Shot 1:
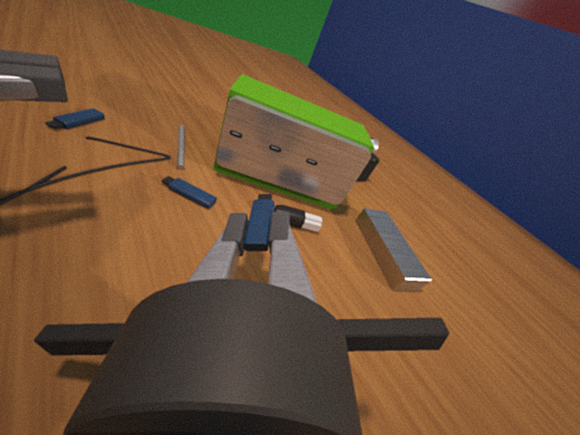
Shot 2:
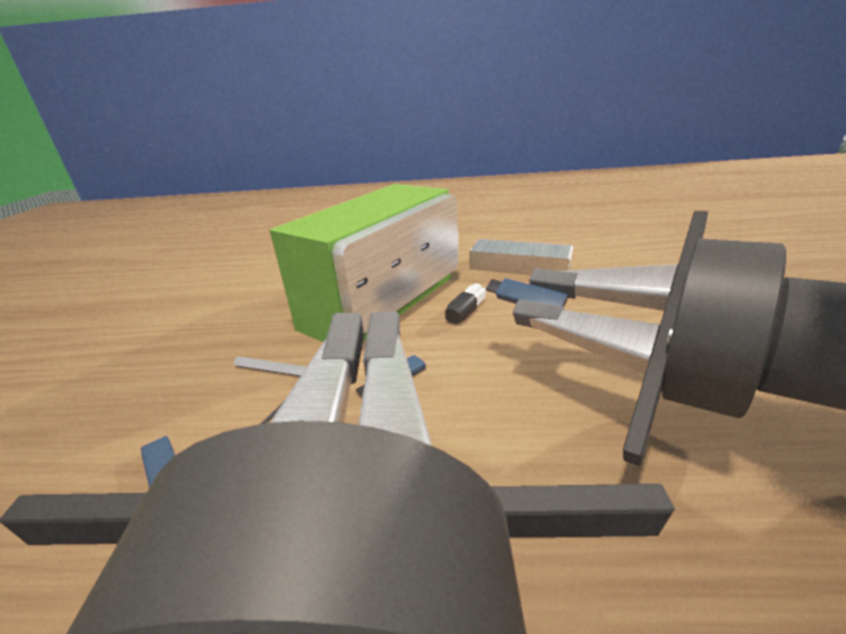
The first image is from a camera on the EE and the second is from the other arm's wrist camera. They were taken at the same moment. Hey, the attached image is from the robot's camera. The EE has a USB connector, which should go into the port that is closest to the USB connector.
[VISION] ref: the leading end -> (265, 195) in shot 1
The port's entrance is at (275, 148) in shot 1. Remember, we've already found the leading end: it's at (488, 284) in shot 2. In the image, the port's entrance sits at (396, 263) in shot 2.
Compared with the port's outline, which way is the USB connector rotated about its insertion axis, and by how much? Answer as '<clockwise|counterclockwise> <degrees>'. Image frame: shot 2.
counterclockwise 23
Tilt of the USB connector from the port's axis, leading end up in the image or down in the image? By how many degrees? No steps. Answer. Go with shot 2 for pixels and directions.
Up, 3°
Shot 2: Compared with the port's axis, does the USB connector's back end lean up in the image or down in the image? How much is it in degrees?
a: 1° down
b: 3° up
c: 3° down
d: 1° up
c
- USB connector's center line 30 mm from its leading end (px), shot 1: (258, 232)
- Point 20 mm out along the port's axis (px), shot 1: (273, 160)
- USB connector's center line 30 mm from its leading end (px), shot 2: (543, 300)
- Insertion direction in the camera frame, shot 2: [-0.81, -0.25, 0.53]
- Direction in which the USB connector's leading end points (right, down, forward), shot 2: [-0.81, -0.30, 0.50]
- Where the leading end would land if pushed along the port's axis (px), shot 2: (395, 263)
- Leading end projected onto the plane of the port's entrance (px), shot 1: (274, 147)
